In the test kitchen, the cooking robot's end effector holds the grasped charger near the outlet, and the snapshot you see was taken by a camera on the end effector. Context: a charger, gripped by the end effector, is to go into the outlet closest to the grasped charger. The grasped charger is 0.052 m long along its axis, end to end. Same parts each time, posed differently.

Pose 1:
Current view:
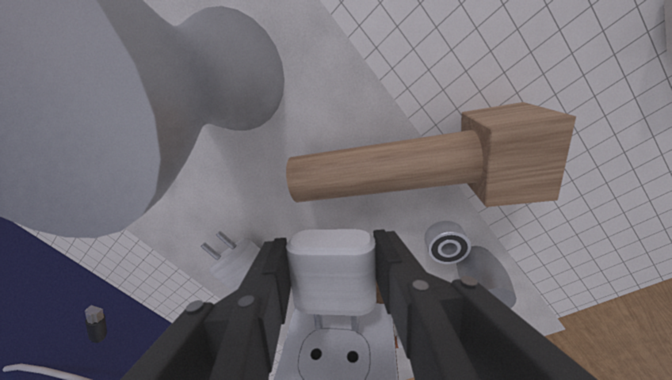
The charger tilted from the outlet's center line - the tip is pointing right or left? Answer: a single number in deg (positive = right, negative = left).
-1.8

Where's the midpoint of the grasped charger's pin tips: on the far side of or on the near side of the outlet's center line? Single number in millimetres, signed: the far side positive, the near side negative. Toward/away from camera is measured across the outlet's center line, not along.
6.2

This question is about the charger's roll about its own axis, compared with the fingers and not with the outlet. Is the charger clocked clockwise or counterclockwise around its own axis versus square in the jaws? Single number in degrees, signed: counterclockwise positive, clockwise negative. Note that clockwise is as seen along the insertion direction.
-10.1

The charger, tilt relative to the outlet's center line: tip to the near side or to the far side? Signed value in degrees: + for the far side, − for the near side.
-10.1
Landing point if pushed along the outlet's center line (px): (338, 342)

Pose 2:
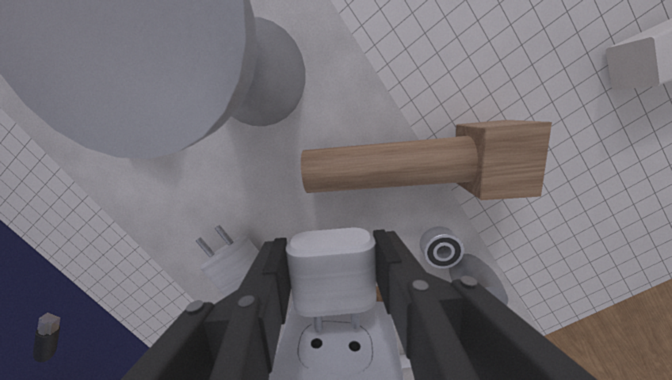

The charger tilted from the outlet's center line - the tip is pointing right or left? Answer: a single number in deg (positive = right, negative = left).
4.8

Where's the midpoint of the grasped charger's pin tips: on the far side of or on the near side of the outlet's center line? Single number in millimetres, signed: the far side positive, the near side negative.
5.9

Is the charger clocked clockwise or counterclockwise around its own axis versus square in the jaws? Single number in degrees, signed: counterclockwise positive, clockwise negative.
0.0

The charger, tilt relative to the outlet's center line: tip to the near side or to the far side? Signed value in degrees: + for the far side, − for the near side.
-0.5
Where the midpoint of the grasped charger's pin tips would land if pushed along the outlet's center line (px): (337, 334)

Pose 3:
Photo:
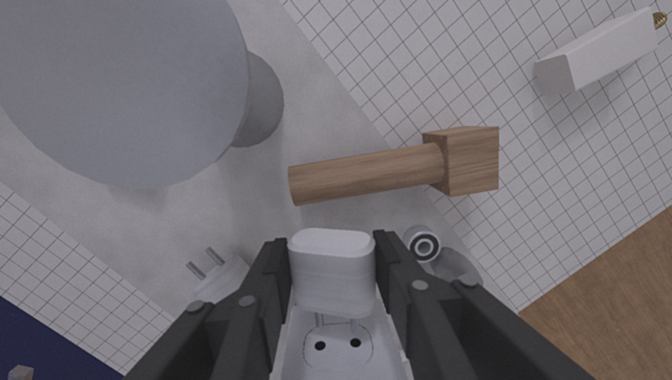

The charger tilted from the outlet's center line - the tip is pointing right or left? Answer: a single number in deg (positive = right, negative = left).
1.1

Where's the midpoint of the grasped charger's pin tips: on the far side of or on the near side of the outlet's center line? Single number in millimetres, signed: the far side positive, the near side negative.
-1.8

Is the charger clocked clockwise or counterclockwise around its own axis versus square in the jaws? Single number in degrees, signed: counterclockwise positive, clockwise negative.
-19.9

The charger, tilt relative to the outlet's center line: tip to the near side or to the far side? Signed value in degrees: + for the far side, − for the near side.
1.7
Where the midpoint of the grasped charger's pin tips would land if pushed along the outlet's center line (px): (338, 347)

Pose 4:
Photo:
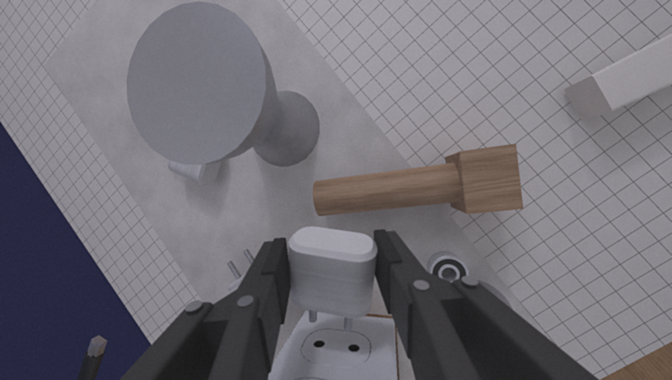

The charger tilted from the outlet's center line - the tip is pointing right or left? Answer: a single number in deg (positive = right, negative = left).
-2.4

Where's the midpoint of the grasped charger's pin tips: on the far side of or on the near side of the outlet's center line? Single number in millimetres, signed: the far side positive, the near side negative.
-1.7

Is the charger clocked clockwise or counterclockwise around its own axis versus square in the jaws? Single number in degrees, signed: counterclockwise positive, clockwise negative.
-16.1

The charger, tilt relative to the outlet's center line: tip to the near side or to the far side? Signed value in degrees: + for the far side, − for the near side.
18.4
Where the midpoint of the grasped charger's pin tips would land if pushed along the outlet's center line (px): (330, 348)

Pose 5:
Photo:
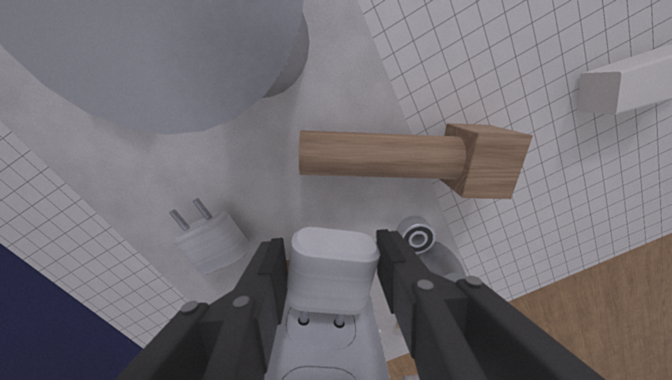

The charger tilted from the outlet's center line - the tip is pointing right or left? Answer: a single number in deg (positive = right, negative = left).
0.1

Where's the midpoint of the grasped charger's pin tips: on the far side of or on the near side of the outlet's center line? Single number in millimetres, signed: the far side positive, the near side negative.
0.2

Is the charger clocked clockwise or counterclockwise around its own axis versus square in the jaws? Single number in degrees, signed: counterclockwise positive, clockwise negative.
-0.7

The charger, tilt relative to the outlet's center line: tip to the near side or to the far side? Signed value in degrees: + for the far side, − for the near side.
0.1
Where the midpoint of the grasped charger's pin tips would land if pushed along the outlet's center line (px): (321, 321)

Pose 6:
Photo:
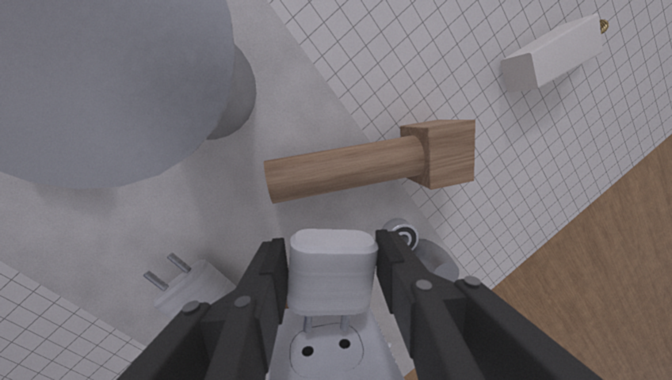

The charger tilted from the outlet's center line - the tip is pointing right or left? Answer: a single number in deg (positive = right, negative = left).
-7.1

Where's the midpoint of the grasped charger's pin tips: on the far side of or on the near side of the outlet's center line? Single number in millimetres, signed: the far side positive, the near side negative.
3.0

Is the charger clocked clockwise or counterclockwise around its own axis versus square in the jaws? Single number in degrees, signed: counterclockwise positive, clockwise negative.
5.5

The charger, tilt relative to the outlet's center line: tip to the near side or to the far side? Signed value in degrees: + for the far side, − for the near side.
-0.9
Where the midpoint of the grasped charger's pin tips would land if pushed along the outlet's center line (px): (326, 342)

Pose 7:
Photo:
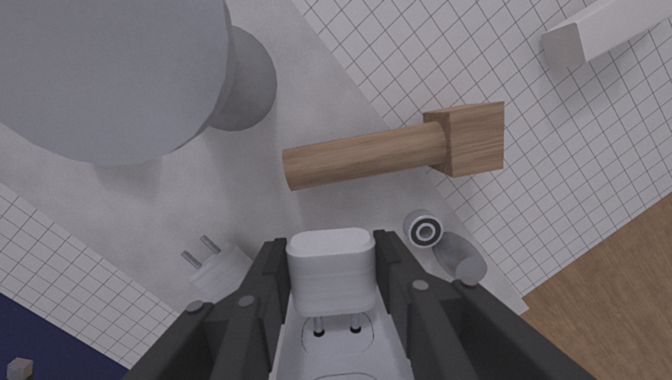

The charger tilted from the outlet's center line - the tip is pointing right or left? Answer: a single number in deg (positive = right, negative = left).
0.0

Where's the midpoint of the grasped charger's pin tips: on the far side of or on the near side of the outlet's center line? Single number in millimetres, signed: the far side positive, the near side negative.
0.0

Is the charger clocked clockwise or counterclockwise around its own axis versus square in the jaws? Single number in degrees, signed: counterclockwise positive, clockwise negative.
0.0

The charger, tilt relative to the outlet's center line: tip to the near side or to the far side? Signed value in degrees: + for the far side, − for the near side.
0.0
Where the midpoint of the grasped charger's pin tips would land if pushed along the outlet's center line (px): (337, 330)

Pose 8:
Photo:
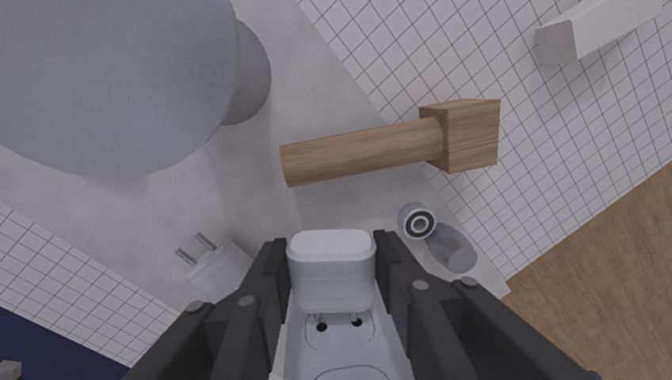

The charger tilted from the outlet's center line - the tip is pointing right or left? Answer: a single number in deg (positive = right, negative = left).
-0.3

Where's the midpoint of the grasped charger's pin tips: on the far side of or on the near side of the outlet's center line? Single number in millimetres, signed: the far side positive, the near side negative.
1.7

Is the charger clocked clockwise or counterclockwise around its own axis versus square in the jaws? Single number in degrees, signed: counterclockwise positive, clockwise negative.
-4.5

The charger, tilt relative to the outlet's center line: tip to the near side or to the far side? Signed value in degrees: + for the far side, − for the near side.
4.9
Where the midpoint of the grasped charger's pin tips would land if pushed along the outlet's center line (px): (336, 322)
